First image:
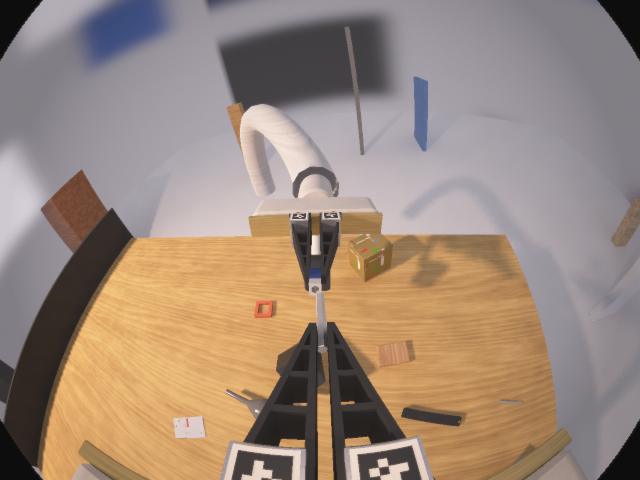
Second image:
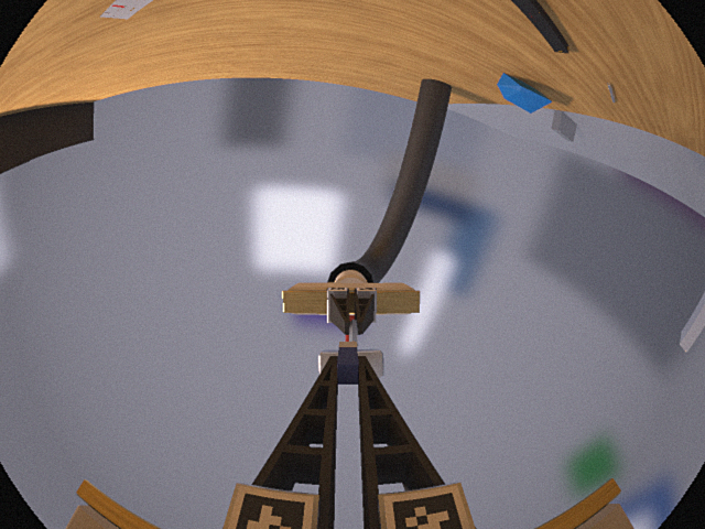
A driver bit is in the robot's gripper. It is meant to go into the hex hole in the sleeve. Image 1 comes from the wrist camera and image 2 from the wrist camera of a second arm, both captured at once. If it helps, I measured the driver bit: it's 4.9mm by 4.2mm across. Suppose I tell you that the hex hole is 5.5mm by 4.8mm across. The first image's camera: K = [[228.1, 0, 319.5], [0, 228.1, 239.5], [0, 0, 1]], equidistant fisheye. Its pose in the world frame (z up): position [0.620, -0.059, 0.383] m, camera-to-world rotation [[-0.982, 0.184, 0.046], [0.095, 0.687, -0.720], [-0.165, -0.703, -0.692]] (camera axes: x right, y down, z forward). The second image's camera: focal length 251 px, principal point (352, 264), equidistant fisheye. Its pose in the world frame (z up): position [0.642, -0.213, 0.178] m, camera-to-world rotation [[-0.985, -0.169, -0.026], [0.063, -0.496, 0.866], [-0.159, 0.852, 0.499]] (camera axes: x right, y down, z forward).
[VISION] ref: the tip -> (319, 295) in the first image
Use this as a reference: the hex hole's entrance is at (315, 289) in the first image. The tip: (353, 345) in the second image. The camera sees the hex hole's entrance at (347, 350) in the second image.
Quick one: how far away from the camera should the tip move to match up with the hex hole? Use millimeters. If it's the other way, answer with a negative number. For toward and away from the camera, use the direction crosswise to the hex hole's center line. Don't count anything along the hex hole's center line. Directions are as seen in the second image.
-2.1
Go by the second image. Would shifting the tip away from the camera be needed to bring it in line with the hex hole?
no
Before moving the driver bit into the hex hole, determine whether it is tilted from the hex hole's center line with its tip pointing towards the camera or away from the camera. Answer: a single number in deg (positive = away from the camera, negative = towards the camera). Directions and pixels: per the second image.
-2
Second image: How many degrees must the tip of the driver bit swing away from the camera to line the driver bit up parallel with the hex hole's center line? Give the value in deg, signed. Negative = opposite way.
2
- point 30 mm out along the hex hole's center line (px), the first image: (314, 318)
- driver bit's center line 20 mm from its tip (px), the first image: (320, 315)
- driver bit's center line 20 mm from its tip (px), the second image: (353, 333)
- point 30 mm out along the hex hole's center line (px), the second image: (347, 330)
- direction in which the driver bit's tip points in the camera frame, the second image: [0.00, 0.02, -1.00]
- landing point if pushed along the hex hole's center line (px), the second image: (354, 354)
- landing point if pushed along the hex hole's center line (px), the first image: (319, 286)
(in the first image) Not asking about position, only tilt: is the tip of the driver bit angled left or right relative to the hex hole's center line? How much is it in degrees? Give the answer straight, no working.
1° left
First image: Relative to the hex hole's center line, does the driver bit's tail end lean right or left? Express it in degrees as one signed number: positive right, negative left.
1
